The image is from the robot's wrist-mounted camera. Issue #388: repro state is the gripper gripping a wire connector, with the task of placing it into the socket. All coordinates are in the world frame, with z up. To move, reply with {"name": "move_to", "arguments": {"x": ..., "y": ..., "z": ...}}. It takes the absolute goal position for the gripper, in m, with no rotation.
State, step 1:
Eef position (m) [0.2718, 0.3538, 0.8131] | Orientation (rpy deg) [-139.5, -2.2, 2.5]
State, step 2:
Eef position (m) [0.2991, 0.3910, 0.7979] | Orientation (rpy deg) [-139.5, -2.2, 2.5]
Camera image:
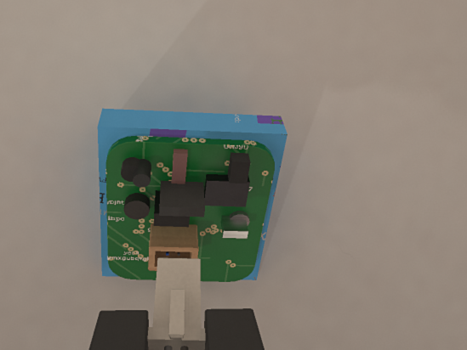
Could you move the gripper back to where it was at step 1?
{"name": "move_to", "arguments": {"x": 0.2718, "y": 0.3538, "z": 0.8131}}
